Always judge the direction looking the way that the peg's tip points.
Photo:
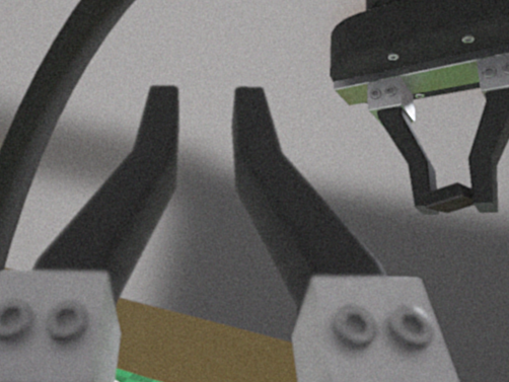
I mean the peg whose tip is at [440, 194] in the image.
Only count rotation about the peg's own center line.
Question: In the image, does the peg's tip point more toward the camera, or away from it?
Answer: toward

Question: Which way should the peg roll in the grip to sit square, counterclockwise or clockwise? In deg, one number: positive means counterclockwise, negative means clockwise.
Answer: +15
